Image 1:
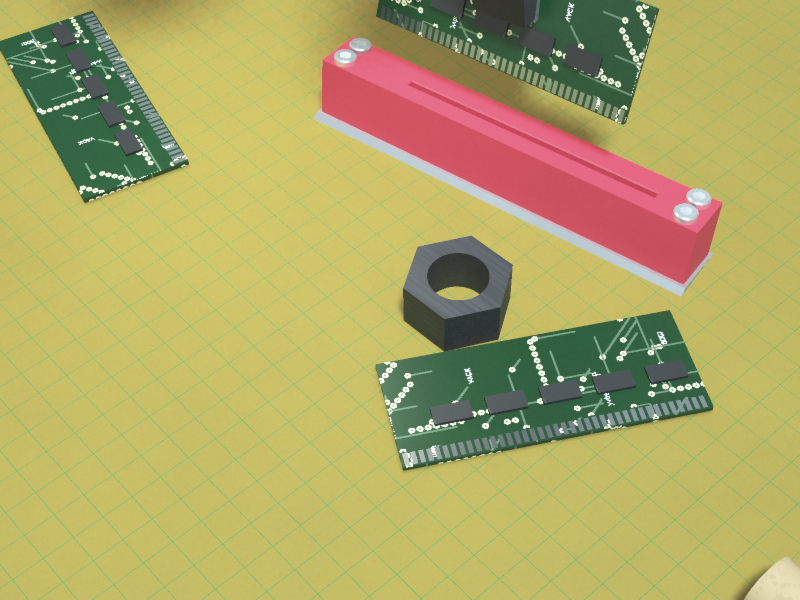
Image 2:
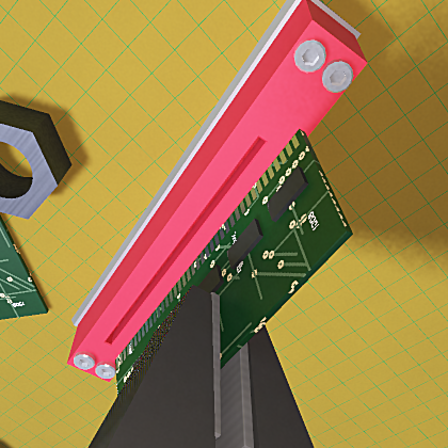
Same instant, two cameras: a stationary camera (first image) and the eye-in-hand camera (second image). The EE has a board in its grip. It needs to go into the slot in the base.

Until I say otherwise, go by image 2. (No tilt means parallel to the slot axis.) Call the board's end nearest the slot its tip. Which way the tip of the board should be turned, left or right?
It should be turned to the right.

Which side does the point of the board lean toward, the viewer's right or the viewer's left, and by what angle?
The viewer's left, 11°

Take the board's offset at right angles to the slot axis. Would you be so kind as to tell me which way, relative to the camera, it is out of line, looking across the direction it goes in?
Toward the camera

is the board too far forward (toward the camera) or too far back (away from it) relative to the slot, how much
too far forward, 11 mm

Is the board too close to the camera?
Yes.

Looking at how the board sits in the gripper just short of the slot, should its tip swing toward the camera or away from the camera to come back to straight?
Its tip should swing 5° away from the camera.

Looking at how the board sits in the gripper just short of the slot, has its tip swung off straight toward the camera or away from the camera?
Its tip has swung 5° toward the camera.

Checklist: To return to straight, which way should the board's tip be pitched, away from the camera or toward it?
The tip should be pitched 5° away from the camera.

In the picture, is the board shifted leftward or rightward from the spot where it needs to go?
It's shifted rightward.

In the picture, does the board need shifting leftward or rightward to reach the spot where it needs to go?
It needs shifting leftward.

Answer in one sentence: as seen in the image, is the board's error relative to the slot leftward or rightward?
Its error is rightward.
